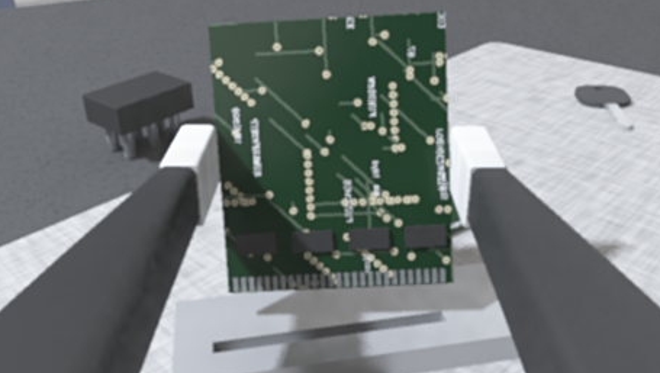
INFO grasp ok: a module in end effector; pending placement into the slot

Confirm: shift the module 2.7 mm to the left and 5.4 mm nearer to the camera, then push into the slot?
Not yet. Swing the module's tail end 19.4° nearer to the camera, pivoting on its bottom. Twist it 10.3° anticlockwise, as seen from its tail end. Then make that move, and guide it straight in.
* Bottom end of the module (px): [340, 287]
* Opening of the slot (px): [331, 331]
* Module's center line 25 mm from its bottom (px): [335, 190]
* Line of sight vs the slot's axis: 48.6°
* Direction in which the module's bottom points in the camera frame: [0.05, 0.99, 0.13]
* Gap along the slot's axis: 9.5 mm
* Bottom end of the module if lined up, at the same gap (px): [330, 301]
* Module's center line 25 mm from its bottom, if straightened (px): [338, 202]
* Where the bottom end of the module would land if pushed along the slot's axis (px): [341, 316]
